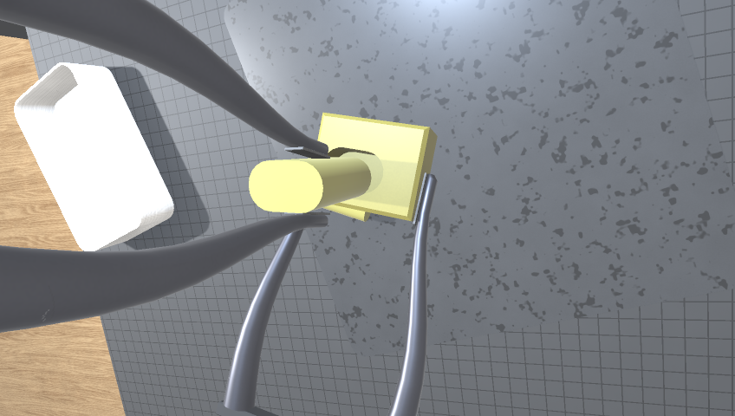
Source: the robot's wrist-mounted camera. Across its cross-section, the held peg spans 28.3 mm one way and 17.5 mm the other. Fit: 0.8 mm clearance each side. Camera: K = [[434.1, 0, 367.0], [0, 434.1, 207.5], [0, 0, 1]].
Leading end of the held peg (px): x=341, y=177
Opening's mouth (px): x=351, y=170
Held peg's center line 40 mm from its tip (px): x=297, y=184
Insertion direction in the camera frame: [0.31, 0.02, 0.95]
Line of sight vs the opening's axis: 21 degrees
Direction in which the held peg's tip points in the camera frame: [0.33, -0.13, 0.94]
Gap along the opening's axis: 3.9 mm
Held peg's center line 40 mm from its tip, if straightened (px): x=299, y=167
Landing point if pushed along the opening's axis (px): x=344, y=178
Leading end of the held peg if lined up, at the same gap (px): x=348, y=169
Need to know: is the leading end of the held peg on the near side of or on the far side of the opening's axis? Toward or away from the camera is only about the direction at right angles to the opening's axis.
Far side
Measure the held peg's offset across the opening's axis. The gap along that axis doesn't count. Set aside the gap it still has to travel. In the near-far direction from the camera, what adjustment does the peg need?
Move it nearer the camera.
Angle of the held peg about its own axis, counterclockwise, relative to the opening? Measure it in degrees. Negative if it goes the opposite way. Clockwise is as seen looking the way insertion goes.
8
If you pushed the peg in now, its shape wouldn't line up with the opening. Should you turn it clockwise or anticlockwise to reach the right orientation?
Turn it clockwise.
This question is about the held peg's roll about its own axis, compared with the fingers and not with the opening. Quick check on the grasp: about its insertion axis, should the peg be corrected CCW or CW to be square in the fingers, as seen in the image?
CCW
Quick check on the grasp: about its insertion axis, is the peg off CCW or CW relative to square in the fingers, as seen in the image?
CW
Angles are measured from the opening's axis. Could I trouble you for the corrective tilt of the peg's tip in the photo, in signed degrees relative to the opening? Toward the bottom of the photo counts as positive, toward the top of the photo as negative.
+9°
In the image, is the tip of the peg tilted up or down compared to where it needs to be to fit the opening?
up
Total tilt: 9 degrees
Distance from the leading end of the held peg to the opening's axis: 4.9 mm
